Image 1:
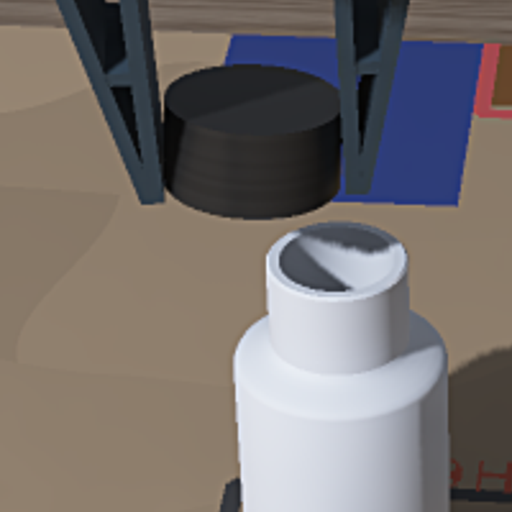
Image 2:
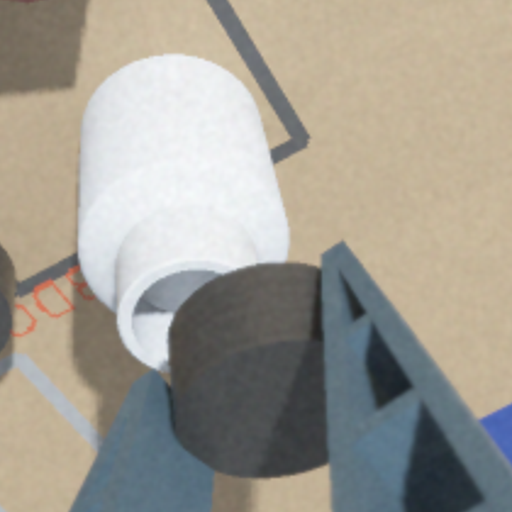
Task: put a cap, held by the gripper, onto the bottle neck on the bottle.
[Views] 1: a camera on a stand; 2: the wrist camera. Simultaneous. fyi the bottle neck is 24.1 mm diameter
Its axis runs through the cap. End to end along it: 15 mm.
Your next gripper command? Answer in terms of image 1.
Tilt the cap's back end 4.2° to the left and 7.6° nearer to the camera, pivoting on its leading end. Move the cap 13.5 mm to the right and 1.6 mm further from the camera. Then guide it straight on.
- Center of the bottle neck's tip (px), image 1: (337, 258)
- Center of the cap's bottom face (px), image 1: (252, 182)
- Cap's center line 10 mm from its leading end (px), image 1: (253, 126)
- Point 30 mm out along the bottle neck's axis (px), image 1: (331, 104)
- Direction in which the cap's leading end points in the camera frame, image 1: [-0.06, 0.86, 0.50]
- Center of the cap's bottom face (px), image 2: (267, 333)
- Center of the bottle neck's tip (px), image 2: (193, 319)
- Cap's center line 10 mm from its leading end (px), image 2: (277, 385)
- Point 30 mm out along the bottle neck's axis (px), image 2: (209, 452)
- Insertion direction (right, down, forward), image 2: [-0.18, -0.54, 0.82]
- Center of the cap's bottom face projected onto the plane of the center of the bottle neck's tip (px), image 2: (254, 267)
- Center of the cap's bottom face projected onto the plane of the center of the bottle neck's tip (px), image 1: (256, 267)
